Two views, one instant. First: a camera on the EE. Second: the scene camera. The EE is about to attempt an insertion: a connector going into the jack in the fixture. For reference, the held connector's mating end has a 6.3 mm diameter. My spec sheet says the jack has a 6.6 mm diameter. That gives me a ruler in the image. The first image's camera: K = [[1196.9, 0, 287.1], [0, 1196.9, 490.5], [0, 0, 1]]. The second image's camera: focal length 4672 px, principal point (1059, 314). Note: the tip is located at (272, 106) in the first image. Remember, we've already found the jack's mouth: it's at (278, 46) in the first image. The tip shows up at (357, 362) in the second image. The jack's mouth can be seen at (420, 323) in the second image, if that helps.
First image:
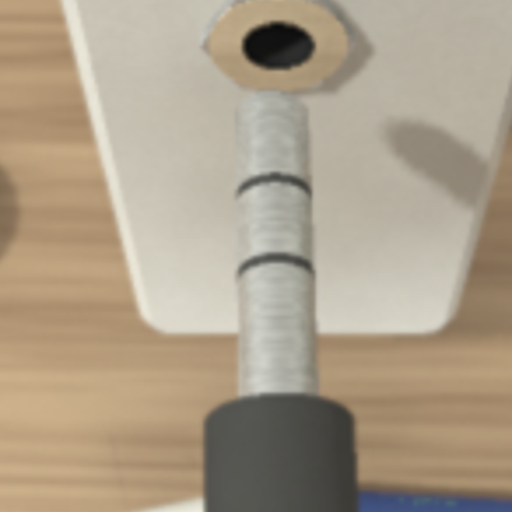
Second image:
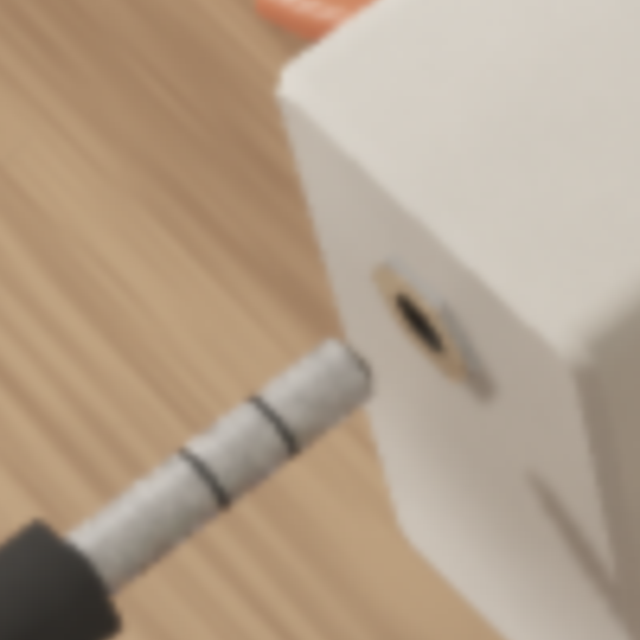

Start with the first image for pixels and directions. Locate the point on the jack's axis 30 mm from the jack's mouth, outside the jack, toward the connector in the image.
(278, 354)
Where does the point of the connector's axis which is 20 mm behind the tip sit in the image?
(276, 310)
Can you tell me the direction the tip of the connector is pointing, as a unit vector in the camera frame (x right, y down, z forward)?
[-0.02, -0.94, 0.35]
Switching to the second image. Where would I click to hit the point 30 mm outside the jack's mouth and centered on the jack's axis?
(140, 534)
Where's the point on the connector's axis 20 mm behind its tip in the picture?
(172, 503)
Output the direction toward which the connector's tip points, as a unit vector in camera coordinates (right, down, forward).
[0.72, -0.58, 0.39]
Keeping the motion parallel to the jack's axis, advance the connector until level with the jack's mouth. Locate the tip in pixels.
(416, 318)
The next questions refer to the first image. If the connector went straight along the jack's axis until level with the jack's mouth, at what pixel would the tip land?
(272, 45)
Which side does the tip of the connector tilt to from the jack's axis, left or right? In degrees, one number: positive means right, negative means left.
-1
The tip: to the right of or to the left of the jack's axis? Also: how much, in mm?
Left, 1 mm
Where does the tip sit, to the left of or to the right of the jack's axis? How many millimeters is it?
Left, 1 mm
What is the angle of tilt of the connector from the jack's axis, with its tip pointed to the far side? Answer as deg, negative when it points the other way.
1
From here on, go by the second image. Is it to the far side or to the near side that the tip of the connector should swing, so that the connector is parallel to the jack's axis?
Near side
